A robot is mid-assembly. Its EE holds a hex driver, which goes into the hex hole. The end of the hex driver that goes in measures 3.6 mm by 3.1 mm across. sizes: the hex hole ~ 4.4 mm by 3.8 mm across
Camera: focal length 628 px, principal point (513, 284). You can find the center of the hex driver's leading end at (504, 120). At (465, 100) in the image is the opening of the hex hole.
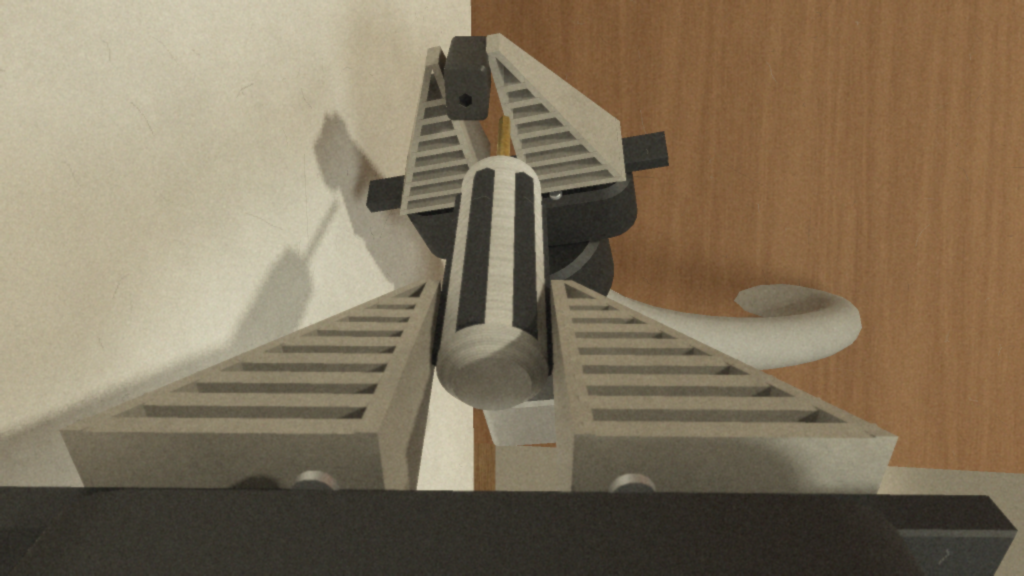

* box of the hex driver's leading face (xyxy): [499, 115, 510, 125]
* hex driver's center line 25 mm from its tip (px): (502, 161)
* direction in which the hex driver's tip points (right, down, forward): [0.01, -0.64, 0.77]
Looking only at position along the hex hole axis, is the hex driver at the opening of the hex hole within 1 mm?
no
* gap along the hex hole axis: 2.7 mm
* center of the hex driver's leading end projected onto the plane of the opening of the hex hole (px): (505, 116)
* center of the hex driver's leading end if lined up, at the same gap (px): (464, 104)
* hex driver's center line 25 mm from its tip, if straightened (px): (502, 161)
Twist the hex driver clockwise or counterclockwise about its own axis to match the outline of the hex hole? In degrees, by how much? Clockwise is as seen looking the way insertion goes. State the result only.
clockwise, 15°
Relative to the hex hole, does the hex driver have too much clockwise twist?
No.
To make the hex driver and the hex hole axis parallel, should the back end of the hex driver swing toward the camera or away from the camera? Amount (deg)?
0°
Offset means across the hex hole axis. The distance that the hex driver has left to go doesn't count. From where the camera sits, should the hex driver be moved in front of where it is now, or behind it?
in front
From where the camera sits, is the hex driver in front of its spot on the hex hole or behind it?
behind
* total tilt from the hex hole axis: 0°
